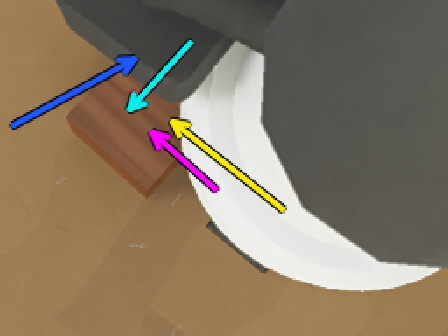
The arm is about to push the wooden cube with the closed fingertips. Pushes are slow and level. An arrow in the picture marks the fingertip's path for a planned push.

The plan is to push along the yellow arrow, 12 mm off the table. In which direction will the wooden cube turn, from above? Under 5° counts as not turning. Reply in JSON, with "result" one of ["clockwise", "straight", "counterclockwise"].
{"result": "counterclockwise"}
